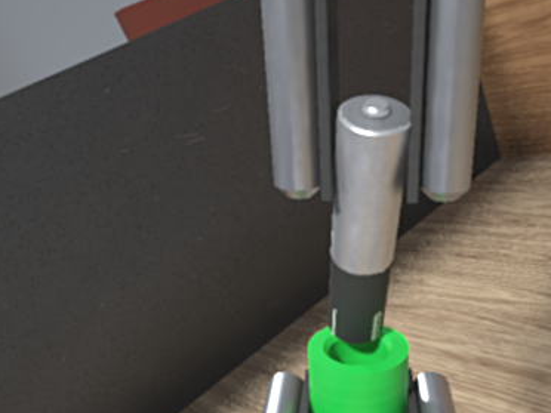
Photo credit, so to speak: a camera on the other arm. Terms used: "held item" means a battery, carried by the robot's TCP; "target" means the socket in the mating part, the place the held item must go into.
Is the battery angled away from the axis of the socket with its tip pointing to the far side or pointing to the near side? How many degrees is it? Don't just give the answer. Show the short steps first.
If it were straight, the battery would be seen about 61° from end-on
It's seen about 42° from end-on
Its back end leans 61 - 42 = 19° to the near side, so its tip points to the far side
Final answer: Far side, 19°
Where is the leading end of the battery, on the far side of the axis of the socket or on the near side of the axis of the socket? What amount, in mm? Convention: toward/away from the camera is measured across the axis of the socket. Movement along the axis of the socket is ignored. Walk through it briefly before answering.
Tip at x=355, y=324, socket at x=358, y=346
Gap along the axis ≈ 1.7 mm
Pushed straight in, it lands at x=355, y=332
Its miss has a component of 14.2 px to the far side
Scale that way ≈ 2.7 px/mm
Offset = 14.2 / 2.7 = 5.3 mm
Final answer: Far side, 5.3 mm
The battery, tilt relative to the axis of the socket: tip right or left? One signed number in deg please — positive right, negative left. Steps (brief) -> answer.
Tip at x=355, y=324
30 mm back along its center line: x=367, y=195
If it were straight, that would be at x=354, y=167
The difference has a component of 12.9 px right
At about 6.21 px/mm, that's 12.9 / 6.21 = 2.1 mm
Its back end leans asin(2.1 / 30) = 4° that way, so its tip points left
Final answer: -4
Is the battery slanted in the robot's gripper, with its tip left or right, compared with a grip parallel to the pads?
Left
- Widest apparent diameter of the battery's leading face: 53 px
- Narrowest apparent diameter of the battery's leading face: 39 px
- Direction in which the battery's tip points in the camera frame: [-0.06, 0.67, 0.74]
